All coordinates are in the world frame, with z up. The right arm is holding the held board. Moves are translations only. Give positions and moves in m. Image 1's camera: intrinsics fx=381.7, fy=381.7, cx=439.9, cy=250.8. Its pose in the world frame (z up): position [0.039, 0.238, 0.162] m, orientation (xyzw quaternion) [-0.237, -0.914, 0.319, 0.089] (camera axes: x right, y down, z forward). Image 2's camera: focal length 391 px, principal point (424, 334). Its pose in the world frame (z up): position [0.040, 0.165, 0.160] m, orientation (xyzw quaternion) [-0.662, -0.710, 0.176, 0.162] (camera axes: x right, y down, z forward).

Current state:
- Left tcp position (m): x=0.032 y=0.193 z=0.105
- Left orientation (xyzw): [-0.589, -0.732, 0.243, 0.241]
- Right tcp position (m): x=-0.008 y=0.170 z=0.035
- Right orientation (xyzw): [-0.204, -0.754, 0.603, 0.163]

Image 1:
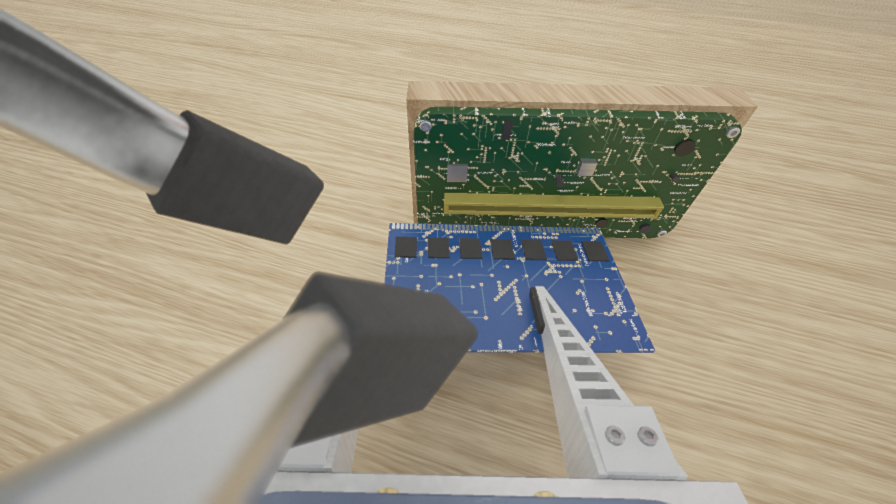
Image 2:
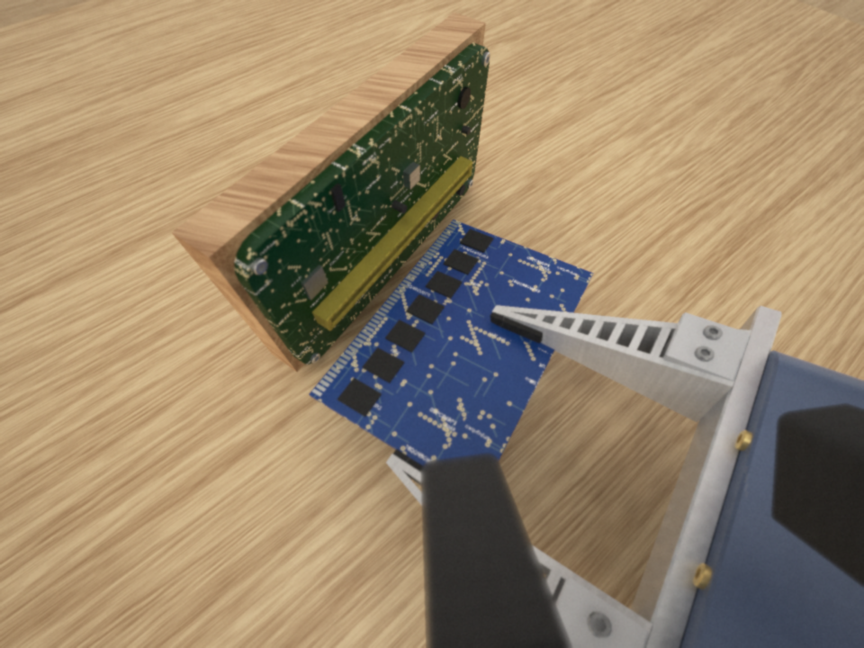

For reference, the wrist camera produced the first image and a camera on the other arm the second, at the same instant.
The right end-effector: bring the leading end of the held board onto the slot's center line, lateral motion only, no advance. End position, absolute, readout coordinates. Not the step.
x=-0.032 y=0.184 z=0.035
